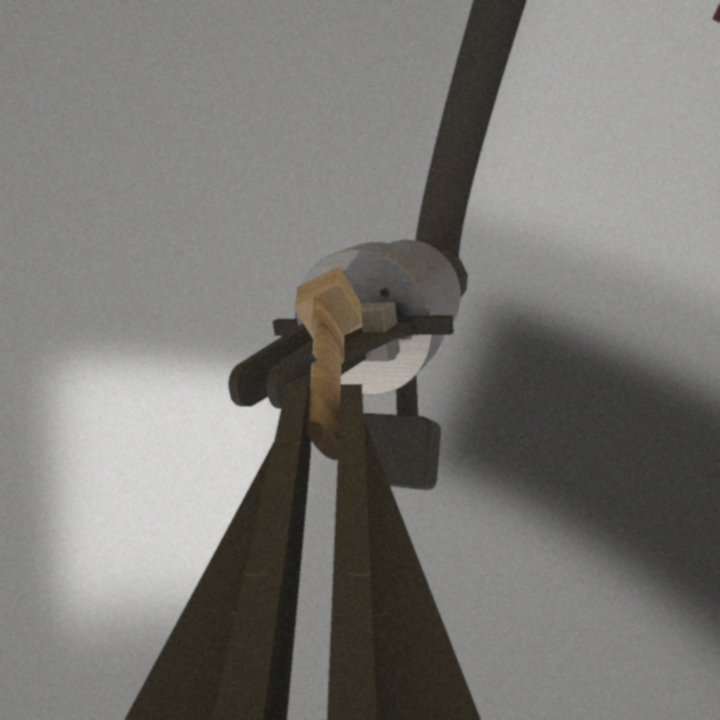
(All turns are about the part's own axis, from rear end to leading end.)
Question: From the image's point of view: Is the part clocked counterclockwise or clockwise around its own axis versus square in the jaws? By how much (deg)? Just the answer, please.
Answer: Counterclockwise, 28 degrees

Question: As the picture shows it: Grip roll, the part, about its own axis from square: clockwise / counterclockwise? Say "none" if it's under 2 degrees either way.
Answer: Counterclockwise

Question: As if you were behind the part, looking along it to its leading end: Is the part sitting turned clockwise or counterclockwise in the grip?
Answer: Counterclockwise

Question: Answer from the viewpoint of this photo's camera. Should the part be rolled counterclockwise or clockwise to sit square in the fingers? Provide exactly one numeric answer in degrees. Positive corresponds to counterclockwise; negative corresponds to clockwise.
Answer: -28
